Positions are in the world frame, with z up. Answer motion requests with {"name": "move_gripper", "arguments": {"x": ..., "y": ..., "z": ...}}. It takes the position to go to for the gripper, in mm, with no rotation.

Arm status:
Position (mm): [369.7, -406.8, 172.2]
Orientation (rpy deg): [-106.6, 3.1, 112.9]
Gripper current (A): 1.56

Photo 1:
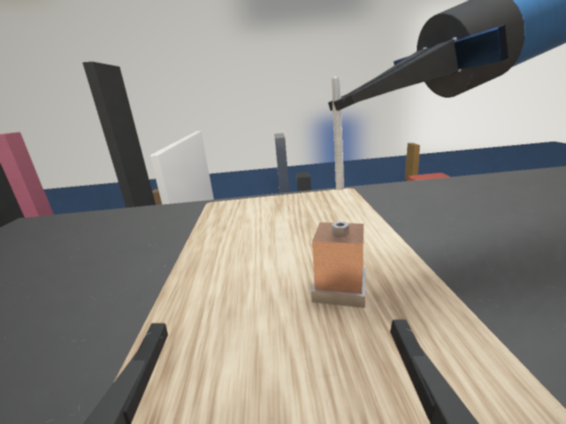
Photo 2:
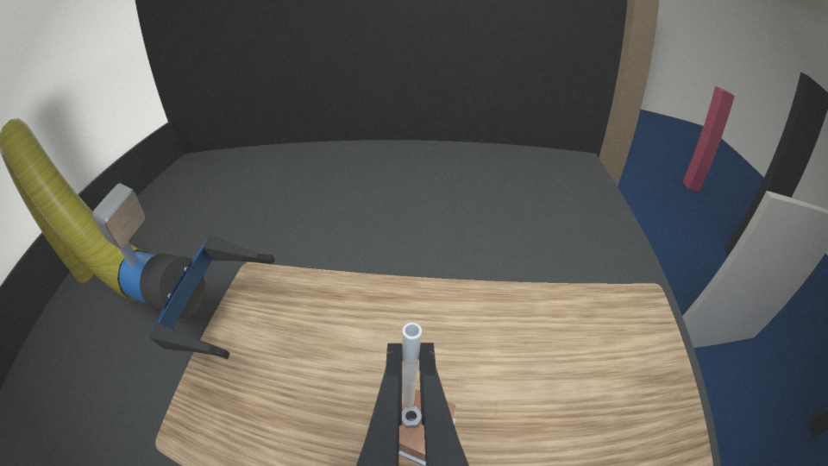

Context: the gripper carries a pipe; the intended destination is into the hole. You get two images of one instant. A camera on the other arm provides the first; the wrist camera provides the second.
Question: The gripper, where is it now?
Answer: [369.7, -406.8, 172.2]
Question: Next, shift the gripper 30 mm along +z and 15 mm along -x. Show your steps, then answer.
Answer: Now at [369.7, -406.8, 172.2]
Move by [-15.0, 0.0, 30.0]
x: 369.7 - 15.0 = 354.7
y: -406.8 + 0.0 = -406.8
z: 172.2 + 30.0 = 202.2
Answer: {"name": "move_gripper", "arguments": {"x": 354.7, "y": -406.8, "z": 202.2}}
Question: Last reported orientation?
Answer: [-106.6, 3.1, 112.9]
